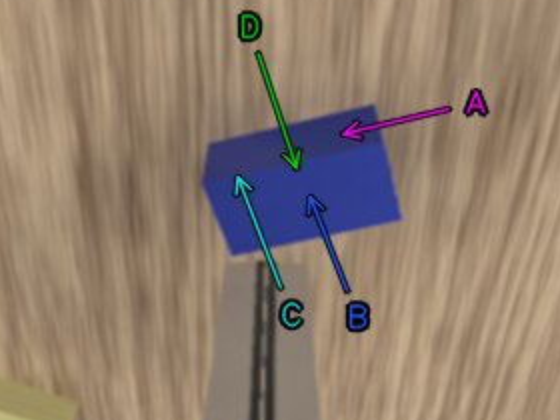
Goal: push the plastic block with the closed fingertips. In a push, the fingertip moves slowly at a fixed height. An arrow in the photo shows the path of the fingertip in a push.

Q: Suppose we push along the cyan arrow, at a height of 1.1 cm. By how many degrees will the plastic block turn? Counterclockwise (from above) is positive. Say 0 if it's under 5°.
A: -35
